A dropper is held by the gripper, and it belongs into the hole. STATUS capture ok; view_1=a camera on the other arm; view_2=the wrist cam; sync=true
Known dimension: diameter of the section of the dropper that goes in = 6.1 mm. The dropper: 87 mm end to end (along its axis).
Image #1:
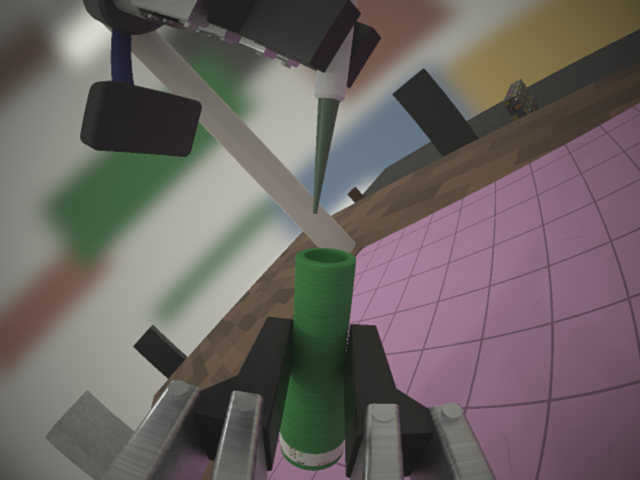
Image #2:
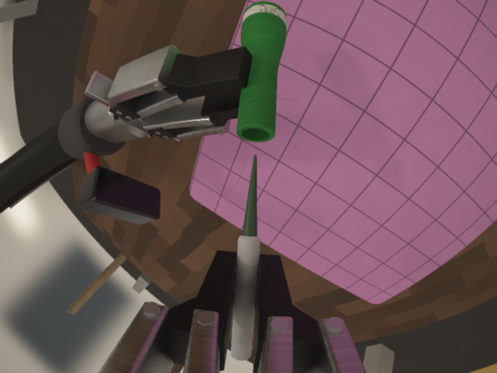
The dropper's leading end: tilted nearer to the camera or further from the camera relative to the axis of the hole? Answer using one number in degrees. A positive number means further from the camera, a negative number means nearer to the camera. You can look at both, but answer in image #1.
+1
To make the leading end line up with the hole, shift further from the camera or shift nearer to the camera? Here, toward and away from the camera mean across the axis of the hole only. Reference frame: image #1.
Nearer
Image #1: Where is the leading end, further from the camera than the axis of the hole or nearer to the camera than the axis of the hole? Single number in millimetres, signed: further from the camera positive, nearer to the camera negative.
+2.8
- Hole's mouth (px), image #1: [326, 255]
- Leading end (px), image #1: [314, 213]
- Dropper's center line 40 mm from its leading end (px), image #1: [332, 75]
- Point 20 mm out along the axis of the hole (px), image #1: [331, 185]
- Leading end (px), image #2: [255, 155]
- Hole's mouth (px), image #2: [255, 134]
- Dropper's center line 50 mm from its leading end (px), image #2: [246, 279]
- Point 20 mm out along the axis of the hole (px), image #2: [252, 178]
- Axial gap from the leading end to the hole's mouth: 11.5 mm
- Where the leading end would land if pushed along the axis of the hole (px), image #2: [257, 130]
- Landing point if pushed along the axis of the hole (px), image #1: [312, 252]
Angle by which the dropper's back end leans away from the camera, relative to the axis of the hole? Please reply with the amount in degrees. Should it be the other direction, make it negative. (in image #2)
+3
